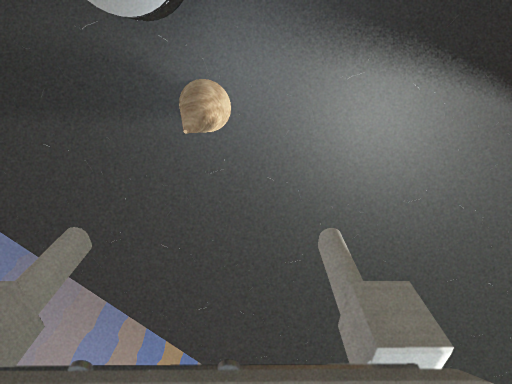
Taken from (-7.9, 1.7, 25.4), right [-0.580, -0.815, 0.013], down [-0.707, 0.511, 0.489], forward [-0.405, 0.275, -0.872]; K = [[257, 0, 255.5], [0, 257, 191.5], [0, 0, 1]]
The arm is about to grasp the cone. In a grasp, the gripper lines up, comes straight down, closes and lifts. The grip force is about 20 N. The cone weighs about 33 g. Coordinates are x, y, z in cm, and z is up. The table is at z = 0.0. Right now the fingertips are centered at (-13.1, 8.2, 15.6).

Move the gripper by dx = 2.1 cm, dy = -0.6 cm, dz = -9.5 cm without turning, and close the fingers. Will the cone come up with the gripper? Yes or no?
No
